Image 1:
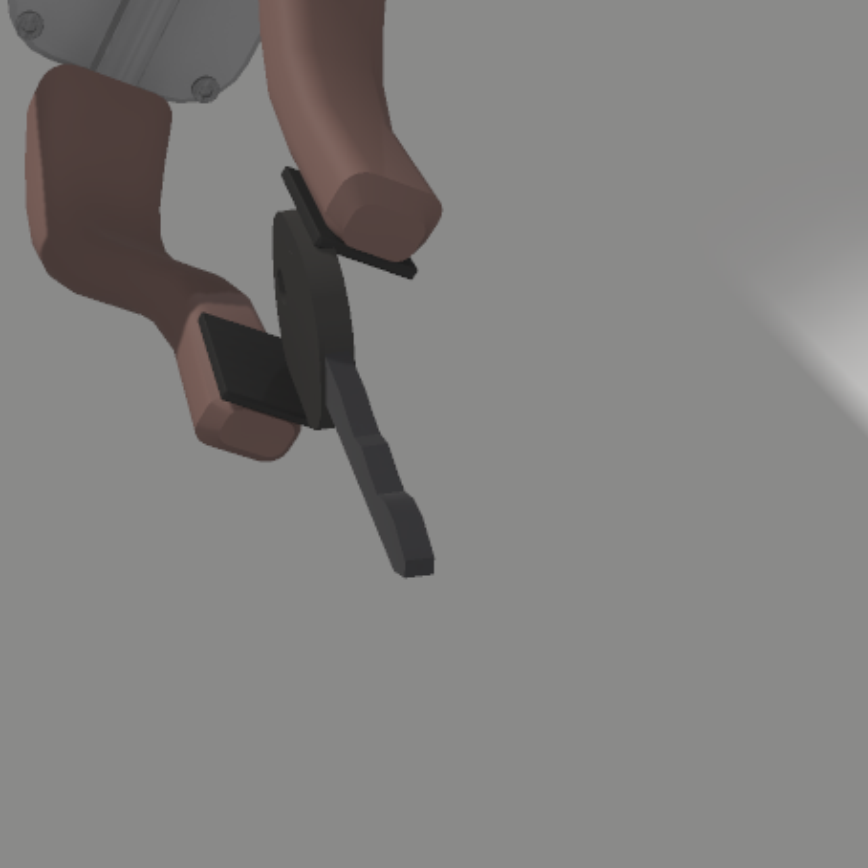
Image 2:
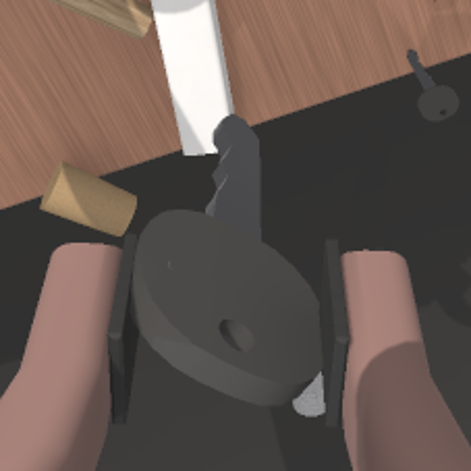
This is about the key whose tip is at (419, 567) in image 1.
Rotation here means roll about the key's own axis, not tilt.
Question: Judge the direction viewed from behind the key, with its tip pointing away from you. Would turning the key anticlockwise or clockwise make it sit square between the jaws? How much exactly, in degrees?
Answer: 31 deg anticlockwise
